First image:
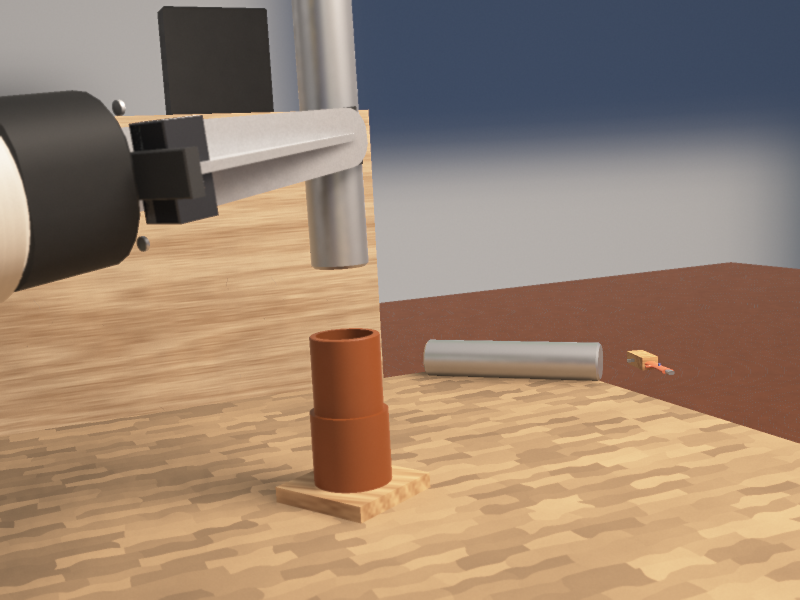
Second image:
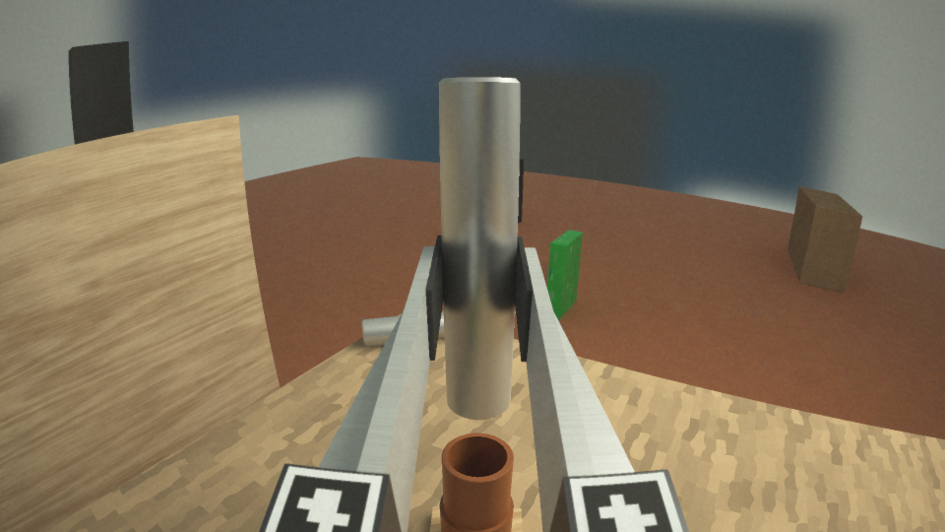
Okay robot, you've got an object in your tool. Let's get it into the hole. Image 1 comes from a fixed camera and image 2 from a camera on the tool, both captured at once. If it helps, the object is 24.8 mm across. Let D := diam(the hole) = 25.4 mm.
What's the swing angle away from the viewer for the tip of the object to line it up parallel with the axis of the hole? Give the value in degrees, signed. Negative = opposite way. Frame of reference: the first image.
+0.2

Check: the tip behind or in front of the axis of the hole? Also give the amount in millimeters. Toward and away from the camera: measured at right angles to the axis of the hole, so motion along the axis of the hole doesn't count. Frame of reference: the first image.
0.0 mm

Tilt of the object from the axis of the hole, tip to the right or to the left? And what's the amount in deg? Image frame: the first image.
0.5 degrees right
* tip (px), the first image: (340, 266)
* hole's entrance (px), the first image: (344, 334)
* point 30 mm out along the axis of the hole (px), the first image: (340, 266)
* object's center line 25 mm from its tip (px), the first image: (336, 208)
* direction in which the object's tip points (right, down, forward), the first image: [0.06, 0.99, 0.14]
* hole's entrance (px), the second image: (477, 455)
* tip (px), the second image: (478, 402)
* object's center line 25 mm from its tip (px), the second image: (478, 347)
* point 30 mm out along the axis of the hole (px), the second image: (478, 401)
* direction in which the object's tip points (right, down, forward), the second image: [0.00, 0.93, 0.36]
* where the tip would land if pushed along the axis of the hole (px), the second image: (477, 455)
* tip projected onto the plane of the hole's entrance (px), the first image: (344, 334)
